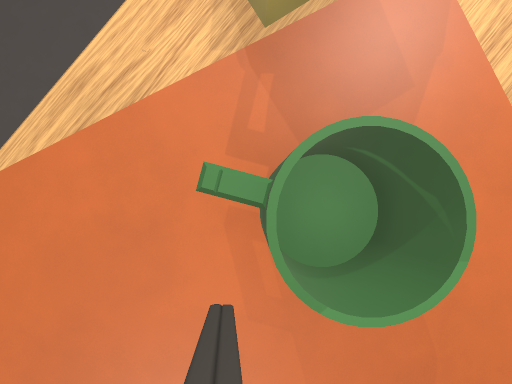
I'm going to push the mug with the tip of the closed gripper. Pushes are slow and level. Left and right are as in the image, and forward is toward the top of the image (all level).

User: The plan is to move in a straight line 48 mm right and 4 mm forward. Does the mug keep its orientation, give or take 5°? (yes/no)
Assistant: no

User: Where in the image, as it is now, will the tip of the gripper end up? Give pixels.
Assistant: (347, 304)

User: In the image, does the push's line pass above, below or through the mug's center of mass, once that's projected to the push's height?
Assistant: Below it

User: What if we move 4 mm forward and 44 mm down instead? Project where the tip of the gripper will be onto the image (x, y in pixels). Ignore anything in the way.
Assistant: (229, 277)

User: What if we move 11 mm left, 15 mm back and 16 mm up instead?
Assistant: (187, 377)

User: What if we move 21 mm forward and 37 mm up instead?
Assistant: (211, 285)
